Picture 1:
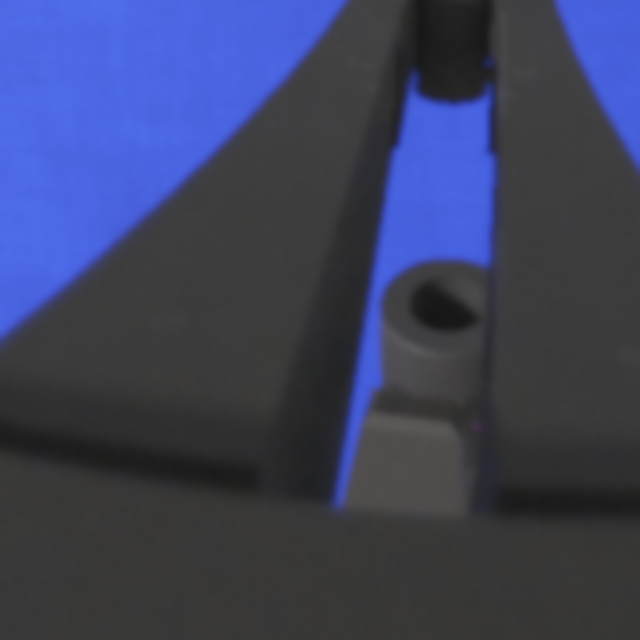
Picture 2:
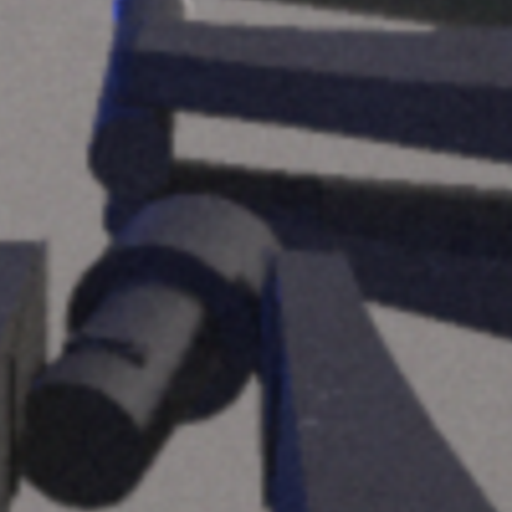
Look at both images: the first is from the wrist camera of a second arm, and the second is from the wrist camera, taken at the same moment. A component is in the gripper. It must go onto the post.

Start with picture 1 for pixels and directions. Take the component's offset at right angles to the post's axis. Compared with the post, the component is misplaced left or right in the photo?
Right
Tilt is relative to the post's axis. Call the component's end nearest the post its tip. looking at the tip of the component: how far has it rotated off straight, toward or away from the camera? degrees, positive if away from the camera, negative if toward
-15°
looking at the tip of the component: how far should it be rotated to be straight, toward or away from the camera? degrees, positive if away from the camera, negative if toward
+15°
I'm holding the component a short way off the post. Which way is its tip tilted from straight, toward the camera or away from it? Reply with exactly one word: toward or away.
toward
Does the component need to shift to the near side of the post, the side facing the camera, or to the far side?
far
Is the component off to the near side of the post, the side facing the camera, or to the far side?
near
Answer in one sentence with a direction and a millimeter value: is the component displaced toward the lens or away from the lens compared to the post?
It is displaced 9.0 mm toward the lens.
